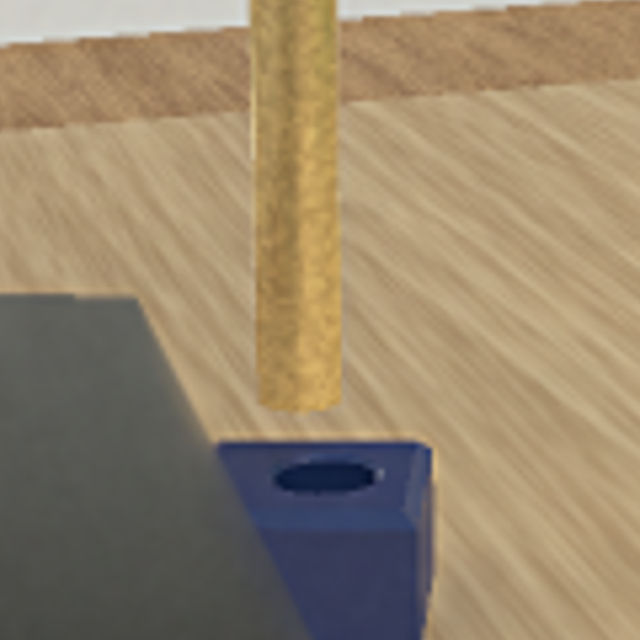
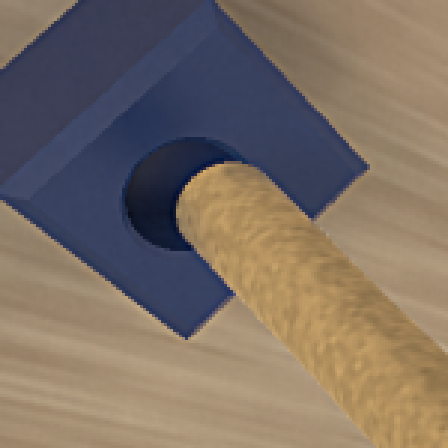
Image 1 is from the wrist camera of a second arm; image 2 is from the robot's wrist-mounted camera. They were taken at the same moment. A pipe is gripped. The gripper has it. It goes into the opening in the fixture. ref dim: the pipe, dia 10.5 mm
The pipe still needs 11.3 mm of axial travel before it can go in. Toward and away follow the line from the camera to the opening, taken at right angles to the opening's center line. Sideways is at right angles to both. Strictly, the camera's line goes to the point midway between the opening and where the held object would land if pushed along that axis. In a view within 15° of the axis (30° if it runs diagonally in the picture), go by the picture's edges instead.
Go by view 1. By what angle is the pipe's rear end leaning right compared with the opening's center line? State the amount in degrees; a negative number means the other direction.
1
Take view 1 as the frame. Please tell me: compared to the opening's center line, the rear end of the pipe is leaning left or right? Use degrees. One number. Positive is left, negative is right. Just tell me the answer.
-1
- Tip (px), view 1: (300, 399)
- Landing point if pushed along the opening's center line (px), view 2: (182, 164)
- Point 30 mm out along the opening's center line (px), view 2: (316, 326)
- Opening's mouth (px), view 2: (191, 200)
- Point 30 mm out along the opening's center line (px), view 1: (316, 245)
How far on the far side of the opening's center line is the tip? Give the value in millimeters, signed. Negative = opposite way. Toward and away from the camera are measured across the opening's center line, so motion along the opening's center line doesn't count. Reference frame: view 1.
-3
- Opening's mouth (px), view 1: (325, 473)
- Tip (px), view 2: (227, 208)
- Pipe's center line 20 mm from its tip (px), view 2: (317, 301)
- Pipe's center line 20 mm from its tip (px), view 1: (297, 242)
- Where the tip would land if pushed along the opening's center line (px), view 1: (303, 483)
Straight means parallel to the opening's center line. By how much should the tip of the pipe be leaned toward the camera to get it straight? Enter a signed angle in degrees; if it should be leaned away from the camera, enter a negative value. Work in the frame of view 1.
-2°
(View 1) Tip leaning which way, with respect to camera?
Toward the camera.
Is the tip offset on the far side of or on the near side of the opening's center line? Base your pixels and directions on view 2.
Near side
